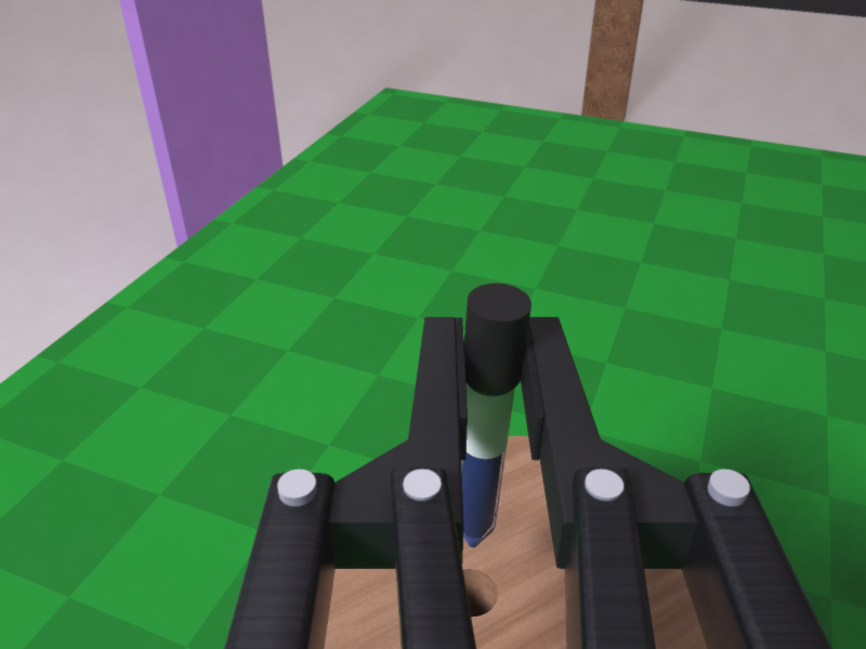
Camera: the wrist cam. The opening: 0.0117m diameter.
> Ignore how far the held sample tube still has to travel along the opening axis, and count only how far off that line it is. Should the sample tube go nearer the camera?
No
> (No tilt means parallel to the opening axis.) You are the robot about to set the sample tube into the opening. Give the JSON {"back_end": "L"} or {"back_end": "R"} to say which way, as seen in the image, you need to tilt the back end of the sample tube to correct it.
{"back_end": "L"}
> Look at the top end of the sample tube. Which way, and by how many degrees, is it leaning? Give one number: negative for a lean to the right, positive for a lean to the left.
-2°
